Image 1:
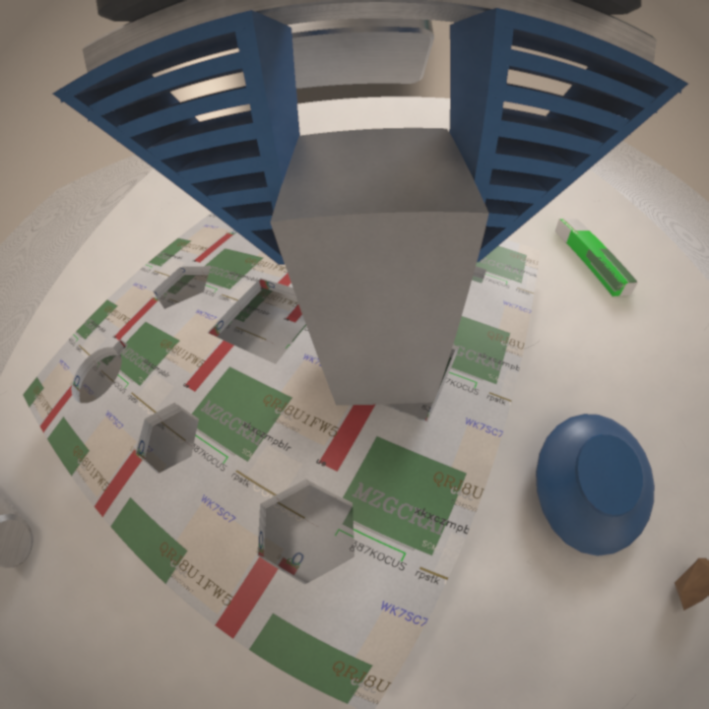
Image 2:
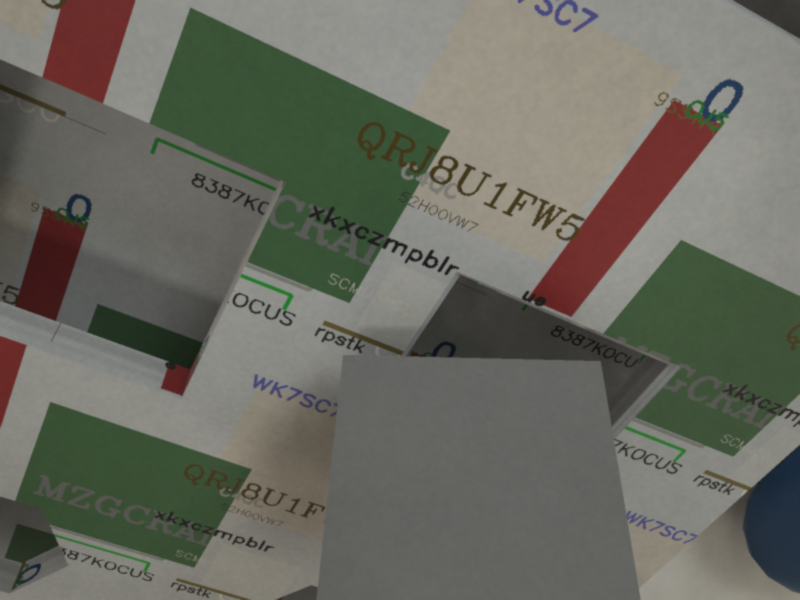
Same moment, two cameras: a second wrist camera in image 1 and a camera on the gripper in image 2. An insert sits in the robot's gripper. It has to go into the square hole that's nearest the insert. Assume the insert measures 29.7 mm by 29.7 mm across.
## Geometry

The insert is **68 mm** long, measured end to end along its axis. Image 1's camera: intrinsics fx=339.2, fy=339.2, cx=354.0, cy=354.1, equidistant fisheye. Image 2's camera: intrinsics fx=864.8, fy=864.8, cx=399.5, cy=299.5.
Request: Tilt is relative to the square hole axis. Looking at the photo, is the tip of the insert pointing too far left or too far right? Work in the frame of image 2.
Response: It's pointing too far right.

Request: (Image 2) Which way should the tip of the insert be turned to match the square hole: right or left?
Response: Left

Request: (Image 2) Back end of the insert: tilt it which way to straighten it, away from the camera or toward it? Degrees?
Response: Toward the camera, 8.3°

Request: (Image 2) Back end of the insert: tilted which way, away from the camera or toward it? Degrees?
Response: Away from the camera, 8.3°

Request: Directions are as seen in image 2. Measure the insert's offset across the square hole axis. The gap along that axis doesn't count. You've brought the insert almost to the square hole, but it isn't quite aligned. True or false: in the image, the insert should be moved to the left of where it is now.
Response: False

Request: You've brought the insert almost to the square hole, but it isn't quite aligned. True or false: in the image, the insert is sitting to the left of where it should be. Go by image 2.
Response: True

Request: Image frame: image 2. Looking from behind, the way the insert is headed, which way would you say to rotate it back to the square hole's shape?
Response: Clockwise.

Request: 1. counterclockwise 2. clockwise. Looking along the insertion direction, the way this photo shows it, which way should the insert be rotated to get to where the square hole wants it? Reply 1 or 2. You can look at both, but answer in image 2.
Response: 2

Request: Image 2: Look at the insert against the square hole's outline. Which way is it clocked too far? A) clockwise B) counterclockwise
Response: B
